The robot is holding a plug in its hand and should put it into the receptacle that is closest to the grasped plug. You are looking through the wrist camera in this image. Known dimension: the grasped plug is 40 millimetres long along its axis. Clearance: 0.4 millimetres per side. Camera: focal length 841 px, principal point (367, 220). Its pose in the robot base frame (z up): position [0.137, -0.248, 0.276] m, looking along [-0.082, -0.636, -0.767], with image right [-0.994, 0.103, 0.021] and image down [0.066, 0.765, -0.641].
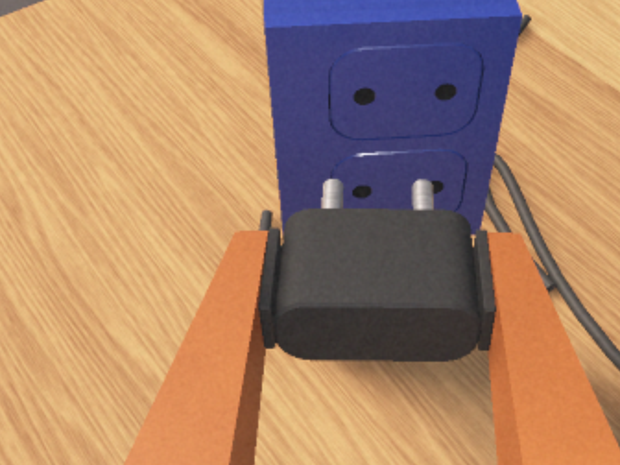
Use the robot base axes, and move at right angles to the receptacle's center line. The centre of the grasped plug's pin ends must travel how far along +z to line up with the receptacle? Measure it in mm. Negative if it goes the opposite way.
3
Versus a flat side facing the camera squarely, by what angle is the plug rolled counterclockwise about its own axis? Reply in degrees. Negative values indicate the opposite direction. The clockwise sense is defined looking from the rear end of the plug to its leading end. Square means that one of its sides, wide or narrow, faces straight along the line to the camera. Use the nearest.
0
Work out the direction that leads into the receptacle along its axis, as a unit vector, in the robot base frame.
[0.00, -1.00, 0.00]
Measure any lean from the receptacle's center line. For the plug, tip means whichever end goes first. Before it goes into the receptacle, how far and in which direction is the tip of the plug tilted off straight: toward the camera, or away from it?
6° away from the camera
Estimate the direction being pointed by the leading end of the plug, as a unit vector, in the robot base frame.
[-0.12, -0.99, -0.09]
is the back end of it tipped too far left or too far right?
left
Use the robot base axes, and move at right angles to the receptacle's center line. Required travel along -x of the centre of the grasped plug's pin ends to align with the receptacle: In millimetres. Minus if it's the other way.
9
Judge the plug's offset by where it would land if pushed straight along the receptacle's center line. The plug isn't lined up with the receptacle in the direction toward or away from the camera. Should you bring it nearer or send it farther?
Nearer
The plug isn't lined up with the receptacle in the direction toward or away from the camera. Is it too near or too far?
Too far
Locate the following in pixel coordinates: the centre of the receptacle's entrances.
(405, 94)
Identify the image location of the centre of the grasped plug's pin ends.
(378, 185)
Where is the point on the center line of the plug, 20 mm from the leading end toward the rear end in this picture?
(377, 254)
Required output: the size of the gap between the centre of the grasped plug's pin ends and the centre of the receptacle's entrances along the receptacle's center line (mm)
25
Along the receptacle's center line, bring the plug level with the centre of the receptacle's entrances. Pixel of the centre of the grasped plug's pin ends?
(366, 105)
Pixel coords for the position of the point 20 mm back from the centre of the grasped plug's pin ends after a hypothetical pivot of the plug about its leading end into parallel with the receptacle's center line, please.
(389, 259)
